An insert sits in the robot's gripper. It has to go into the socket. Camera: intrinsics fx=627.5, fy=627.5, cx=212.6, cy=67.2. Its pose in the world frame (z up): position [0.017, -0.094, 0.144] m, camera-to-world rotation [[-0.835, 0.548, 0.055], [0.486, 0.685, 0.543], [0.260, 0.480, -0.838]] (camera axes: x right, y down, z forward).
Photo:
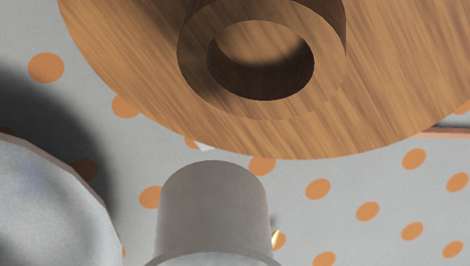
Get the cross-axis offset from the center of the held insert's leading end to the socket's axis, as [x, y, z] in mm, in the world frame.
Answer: [-10.5, -8.6, 5.4]
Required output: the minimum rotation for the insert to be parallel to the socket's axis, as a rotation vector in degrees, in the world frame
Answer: [-8, 15, 4]
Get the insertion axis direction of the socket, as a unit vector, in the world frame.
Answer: [-0.46, 0.00, -0.89]
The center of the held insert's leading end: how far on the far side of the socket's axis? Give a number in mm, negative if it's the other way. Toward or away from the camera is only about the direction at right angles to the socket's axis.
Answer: 13.7
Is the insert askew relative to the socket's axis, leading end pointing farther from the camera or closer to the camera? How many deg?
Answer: Farther, 16°
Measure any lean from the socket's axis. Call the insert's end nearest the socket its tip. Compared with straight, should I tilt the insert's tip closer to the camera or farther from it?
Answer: Closer to the camera.
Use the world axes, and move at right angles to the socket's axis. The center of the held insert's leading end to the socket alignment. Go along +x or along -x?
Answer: -x
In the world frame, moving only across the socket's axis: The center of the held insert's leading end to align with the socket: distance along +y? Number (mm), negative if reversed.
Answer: -8.6
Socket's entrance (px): (259,62)
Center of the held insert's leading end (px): (213,204)
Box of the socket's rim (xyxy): [206, 20, 314, 100]
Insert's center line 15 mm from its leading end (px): (213,257)
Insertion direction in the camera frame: [0.15, -0.68, 0.72]
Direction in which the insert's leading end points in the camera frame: [0.00, -0.47, 0.88]
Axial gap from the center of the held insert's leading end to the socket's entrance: 29.9 mm
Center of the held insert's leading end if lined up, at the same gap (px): (244,167)
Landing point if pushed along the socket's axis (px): (231,100)
